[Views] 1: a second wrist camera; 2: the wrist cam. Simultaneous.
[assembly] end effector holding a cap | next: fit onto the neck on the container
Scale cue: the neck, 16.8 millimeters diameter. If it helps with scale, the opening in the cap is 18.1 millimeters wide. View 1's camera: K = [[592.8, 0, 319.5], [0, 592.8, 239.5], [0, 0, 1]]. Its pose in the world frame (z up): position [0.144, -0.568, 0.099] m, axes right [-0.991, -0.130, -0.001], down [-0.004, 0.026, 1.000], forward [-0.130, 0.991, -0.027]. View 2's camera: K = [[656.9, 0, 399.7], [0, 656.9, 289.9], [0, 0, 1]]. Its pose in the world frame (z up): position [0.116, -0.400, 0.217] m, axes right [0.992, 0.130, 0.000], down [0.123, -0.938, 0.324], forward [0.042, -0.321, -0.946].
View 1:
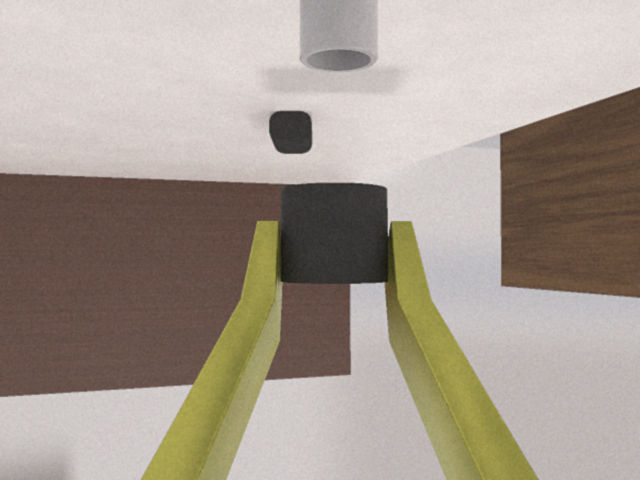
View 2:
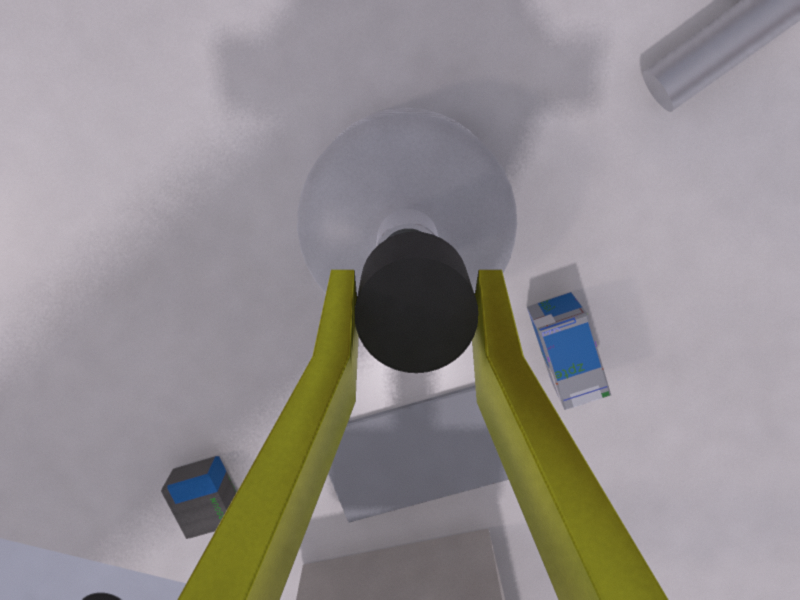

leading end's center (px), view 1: (334, 188)
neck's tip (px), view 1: (338, 60)
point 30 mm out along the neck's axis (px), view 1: (338, 201)
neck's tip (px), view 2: (408, 254)
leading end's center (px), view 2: (414, 283)
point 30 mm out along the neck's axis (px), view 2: (409, 293)
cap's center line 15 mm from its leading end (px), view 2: (415, 308)
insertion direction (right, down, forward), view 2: [0.00, -0.32, 0.95]
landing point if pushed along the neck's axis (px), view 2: (412, 249)
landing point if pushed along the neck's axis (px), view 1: (334, 62)

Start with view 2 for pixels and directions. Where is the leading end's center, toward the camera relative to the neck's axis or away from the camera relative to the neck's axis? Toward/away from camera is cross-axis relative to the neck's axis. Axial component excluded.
toward

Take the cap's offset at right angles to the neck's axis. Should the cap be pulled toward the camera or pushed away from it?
pushed

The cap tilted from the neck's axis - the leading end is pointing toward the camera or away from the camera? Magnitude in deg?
0.0 degrees

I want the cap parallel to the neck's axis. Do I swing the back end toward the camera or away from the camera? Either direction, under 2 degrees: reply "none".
none
